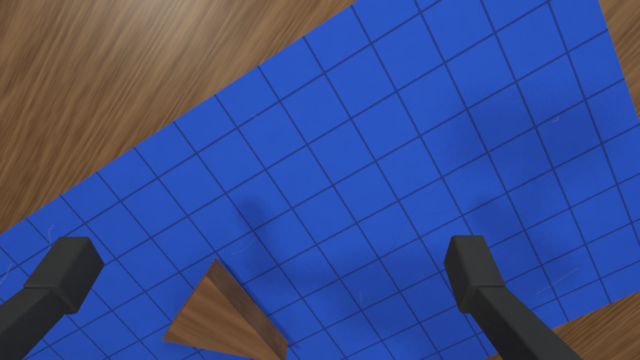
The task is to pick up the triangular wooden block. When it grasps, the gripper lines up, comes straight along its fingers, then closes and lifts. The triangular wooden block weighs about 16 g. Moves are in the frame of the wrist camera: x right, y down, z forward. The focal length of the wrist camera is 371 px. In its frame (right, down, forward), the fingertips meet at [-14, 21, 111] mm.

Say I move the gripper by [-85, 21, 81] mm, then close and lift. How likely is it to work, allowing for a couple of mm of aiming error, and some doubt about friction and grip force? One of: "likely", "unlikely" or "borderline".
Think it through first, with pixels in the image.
Open fingertips: [27, 261] and [227, 260]
Their height above the table: 10 mm
Way in: clear.
The fingers overlap it by 10 mm from their tips.
They only catch its edge, so the first finger pushes it aside.
Answer: unlikely
